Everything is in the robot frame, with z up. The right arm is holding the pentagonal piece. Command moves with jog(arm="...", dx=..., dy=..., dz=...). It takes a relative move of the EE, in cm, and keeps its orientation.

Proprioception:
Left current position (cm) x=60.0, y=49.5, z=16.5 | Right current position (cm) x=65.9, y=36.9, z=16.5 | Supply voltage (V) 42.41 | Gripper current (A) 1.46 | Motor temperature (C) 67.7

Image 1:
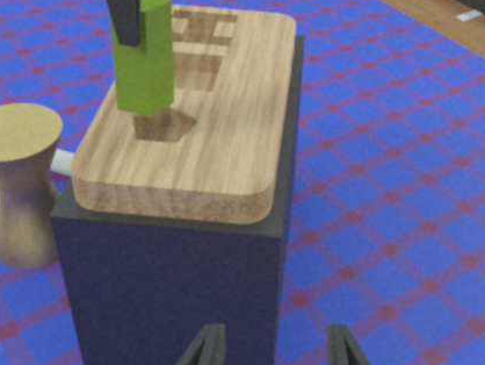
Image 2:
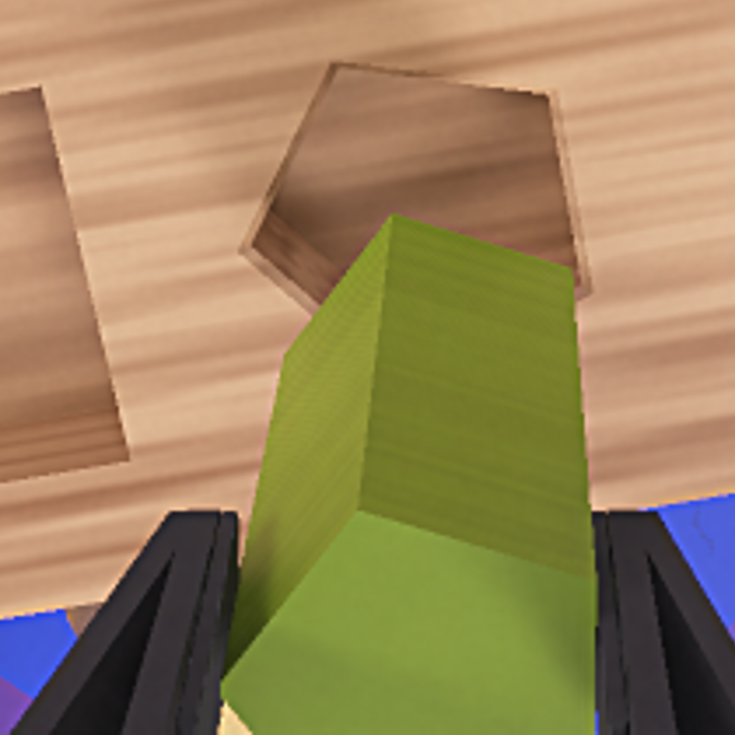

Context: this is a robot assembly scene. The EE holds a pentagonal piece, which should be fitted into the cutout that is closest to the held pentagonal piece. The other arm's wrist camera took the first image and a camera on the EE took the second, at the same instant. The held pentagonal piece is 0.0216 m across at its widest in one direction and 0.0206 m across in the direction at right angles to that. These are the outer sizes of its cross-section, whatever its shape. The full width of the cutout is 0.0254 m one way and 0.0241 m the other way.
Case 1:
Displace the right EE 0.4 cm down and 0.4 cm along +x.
jog(arm="right", dx=0.4, dy=0.0, dz=-0.4)
